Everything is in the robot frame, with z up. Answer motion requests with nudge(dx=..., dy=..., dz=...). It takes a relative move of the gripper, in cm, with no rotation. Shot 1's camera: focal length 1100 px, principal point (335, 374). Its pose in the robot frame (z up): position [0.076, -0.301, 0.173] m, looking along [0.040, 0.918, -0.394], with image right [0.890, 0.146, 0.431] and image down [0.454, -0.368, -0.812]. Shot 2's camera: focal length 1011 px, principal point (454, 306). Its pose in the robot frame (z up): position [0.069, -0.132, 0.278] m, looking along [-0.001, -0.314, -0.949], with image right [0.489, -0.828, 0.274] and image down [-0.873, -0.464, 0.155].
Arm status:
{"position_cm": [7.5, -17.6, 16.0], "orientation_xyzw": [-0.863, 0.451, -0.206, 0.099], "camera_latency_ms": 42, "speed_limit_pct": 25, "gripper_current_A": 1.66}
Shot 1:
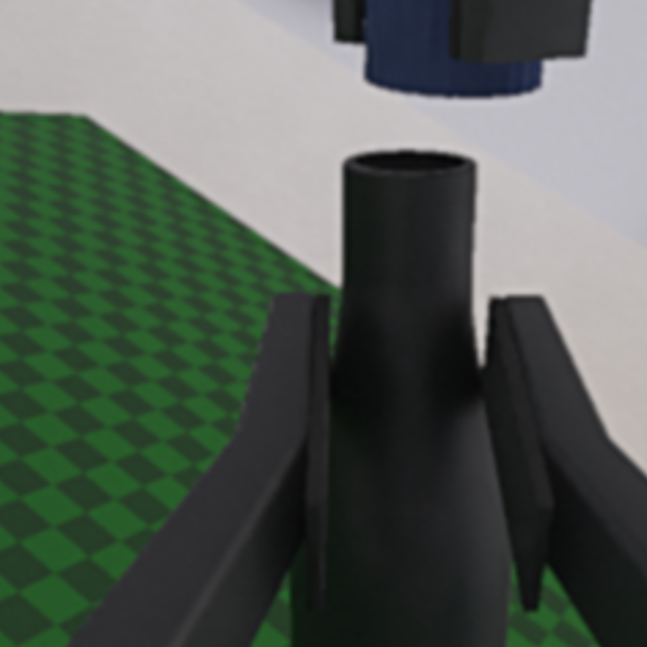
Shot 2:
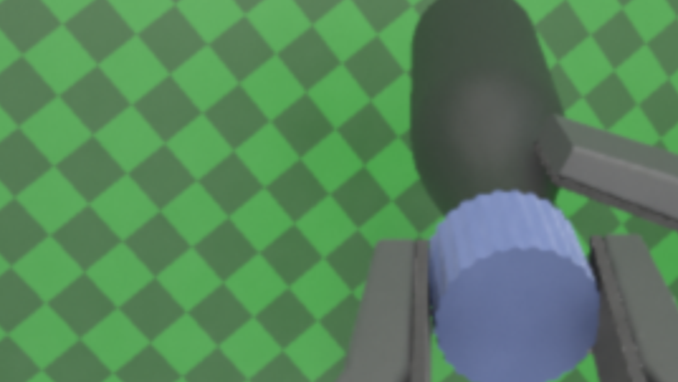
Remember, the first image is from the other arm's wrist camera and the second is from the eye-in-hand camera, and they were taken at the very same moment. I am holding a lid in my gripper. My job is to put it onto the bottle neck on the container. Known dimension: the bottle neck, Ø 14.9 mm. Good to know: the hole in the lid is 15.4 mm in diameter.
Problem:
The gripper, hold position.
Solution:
nudge(dx=0.0, dy=0.0, dz=0.0)
